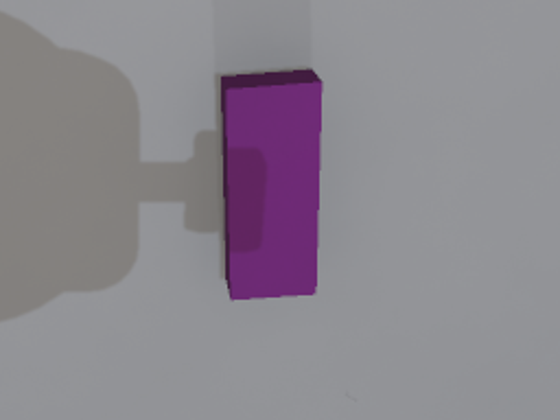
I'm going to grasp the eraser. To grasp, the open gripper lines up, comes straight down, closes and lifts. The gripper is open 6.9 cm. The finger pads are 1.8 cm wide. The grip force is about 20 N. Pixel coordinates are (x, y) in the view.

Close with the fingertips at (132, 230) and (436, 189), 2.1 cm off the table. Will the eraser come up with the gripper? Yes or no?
No
